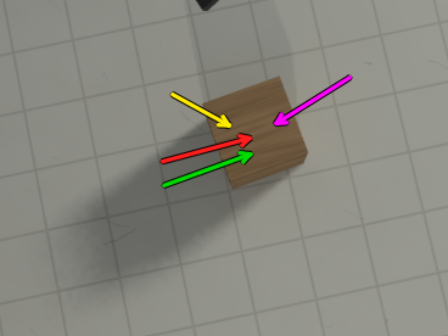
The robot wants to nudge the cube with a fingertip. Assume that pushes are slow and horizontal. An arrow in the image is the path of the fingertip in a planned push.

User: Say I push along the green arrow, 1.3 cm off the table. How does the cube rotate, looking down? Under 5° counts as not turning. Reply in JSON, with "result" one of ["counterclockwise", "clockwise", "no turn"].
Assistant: {"result": "counterclockwise"}
